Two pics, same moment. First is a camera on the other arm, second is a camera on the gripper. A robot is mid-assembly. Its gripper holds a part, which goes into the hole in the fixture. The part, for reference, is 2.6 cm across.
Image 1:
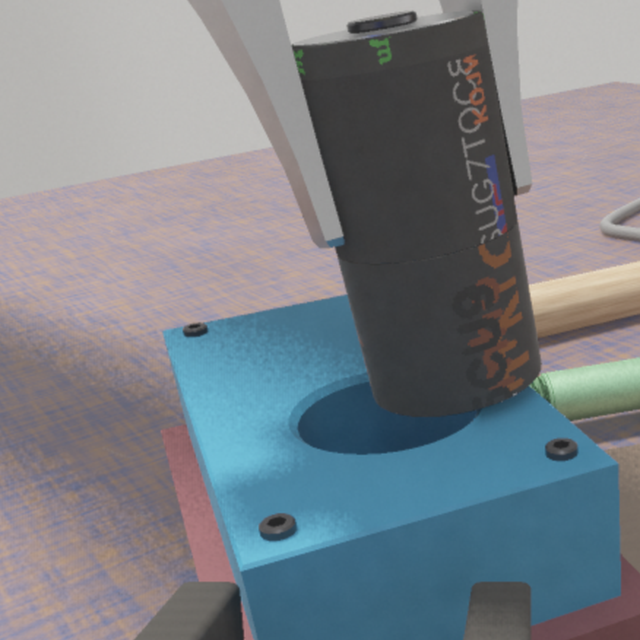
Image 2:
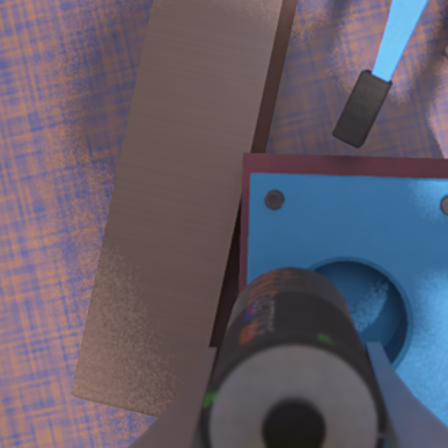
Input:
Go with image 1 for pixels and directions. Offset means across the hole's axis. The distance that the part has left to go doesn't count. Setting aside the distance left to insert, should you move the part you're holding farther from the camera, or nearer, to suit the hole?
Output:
Nearer
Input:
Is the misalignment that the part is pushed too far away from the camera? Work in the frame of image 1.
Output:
Yes
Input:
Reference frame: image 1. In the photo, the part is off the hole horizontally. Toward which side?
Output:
The right side
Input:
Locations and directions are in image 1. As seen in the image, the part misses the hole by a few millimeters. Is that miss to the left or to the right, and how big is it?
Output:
To the right, 11 mm
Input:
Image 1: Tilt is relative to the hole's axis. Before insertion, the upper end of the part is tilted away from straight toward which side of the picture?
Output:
Left
